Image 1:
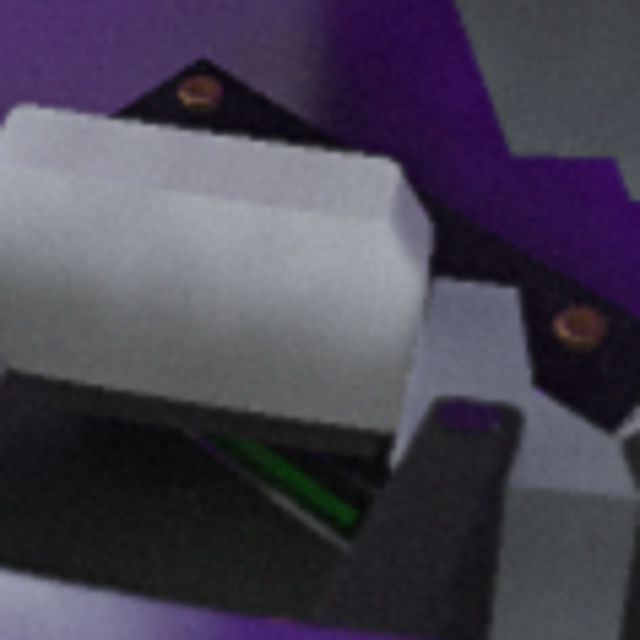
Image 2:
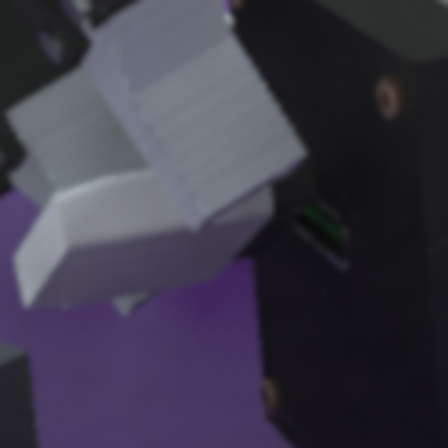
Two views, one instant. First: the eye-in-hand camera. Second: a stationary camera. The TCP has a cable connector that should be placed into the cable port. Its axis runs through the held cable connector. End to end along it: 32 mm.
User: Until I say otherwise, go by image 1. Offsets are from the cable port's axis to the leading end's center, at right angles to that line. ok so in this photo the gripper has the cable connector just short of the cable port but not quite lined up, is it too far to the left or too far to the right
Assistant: too far to the left
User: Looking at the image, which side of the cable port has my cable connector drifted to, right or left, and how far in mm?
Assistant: Left, 2.7 mm
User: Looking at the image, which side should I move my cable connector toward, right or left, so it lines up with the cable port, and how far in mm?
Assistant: Right, 2.7 mm
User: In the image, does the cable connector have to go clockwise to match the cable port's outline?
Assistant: Yes.
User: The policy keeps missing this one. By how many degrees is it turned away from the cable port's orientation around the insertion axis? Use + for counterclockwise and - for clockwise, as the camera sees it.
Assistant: 32°
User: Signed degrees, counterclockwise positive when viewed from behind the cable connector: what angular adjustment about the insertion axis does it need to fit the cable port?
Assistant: -32
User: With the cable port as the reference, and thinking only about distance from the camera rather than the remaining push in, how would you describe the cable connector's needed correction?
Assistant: Closer to the camera
